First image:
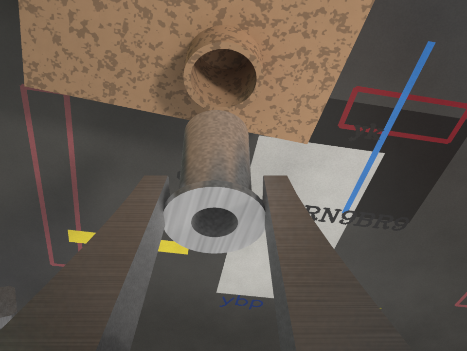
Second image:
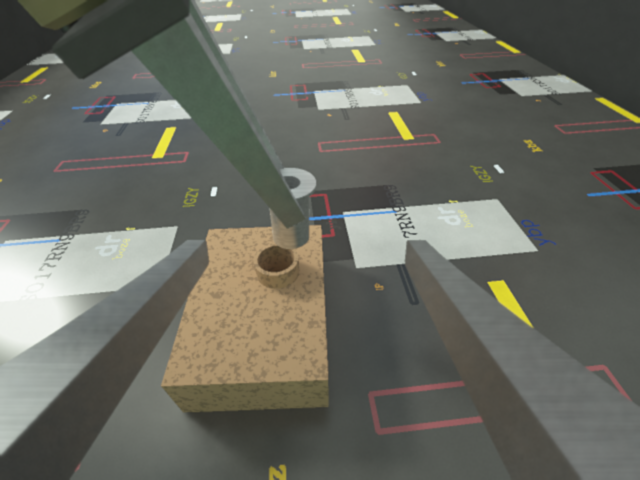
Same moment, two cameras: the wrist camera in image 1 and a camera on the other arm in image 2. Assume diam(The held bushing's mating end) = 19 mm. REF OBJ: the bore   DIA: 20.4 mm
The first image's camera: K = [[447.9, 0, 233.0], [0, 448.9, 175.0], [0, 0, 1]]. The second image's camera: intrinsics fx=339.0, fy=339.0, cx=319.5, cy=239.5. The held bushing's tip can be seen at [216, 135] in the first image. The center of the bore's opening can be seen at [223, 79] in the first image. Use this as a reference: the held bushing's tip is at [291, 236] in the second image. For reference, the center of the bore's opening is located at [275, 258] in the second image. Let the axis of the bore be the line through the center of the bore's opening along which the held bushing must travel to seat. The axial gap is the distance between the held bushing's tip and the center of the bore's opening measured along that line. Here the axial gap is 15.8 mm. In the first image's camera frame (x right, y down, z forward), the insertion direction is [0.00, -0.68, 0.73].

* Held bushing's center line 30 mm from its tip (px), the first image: [214, 214]
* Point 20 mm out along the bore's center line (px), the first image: [222, 117]
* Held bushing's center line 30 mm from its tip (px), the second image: [288, 187]
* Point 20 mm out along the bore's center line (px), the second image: [271, 231]
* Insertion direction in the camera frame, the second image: [0.02, 0.72, 0.70]
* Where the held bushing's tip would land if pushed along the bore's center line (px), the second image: [293, 257]
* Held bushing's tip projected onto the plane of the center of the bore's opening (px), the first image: [217, 105]

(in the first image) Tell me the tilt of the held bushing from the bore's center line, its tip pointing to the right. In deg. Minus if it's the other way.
-1

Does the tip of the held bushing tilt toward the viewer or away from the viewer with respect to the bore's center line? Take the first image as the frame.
Toward

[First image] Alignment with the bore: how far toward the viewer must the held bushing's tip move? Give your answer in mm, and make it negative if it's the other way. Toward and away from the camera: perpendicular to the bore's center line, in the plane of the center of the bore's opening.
9.6

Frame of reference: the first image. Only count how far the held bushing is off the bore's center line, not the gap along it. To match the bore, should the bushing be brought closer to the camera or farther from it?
Closer
